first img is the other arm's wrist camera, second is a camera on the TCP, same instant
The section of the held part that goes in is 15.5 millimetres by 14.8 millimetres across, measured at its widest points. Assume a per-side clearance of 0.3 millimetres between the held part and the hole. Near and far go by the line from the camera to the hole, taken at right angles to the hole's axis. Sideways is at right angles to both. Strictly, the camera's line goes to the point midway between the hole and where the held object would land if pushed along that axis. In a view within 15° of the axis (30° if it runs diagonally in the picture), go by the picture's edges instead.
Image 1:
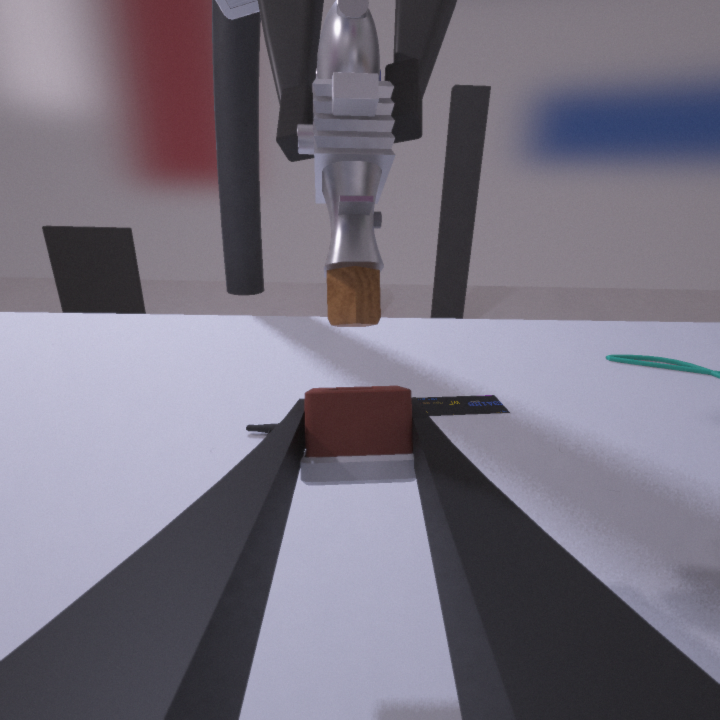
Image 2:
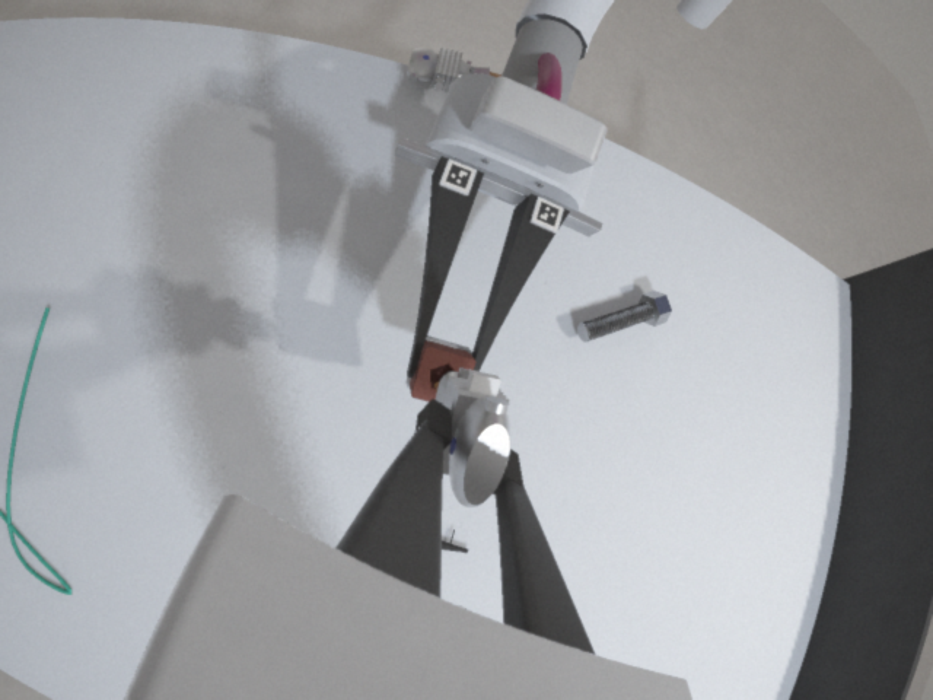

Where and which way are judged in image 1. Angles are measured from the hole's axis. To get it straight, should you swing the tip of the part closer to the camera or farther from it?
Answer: closer

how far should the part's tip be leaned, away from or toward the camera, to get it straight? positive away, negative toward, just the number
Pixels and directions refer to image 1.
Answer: -2°

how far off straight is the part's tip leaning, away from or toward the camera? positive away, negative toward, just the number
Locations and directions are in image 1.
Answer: +2°
